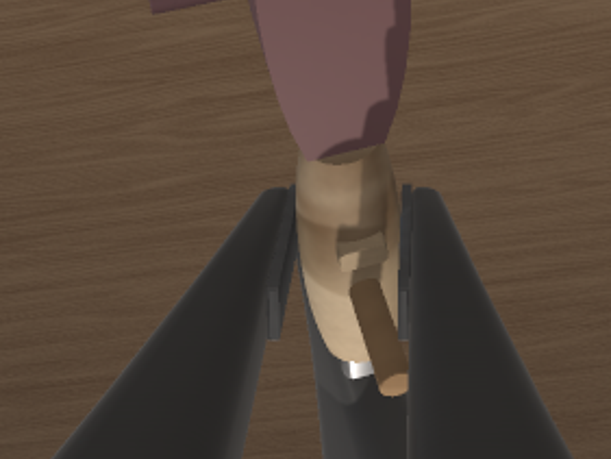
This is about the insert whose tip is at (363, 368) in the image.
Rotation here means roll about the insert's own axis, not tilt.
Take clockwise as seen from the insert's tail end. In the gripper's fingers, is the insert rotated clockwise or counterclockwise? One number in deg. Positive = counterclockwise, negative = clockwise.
17.2
